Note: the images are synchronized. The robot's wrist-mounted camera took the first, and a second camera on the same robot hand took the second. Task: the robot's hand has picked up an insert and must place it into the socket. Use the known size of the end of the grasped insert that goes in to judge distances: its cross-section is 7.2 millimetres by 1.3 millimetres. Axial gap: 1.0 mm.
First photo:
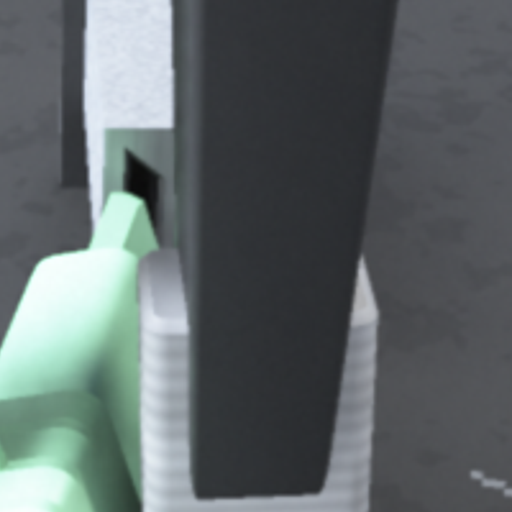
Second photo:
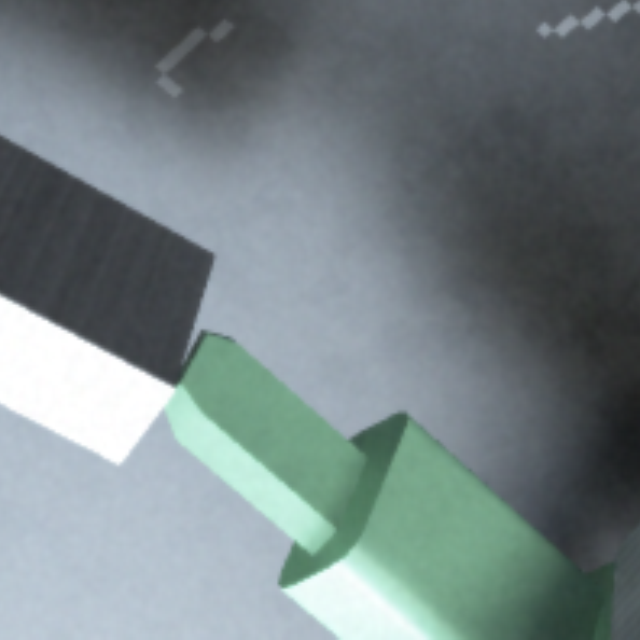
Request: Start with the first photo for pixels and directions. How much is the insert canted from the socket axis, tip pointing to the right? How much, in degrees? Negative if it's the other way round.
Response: 14
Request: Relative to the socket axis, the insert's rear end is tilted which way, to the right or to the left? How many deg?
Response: left, 14°
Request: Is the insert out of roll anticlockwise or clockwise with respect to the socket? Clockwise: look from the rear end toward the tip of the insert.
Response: anticlockwise
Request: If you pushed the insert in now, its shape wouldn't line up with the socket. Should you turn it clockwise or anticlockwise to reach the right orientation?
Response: Turn it clockwise.
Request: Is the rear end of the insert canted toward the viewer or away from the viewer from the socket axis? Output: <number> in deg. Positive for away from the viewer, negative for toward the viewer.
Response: -2
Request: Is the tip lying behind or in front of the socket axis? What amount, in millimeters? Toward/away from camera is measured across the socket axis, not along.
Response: behind, 0.1 mm
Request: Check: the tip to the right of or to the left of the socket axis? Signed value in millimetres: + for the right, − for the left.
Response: 0.0
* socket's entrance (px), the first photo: (142, 217)
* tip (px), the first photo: (143, 227)
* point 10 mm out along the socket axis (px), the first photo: (151, 304)
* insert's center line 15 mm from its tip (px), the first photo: (95, 360)
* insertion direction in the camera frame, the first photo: [-0.02, -0.60, 0.80]
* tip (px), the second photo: (188, 361)
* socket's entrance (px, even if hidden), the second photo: (170, 353)
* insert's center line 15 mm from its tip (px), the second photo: (385, 533)
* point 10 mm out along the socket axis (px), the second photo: (333, 441)
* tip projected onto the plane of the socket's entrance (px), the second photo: (170, 352)
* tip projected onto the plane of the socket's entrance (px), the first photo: (143, 218)
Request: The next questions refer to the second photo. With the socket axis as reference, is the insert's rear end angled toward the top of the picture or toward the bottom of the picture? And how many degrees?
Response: down, 11°
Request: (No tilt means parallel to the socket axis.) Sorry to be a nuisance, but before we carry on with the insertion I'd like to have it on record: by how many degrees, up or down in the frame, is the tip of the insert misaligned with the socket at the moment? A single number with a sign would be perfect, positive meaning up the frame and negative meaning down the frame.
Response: +11°
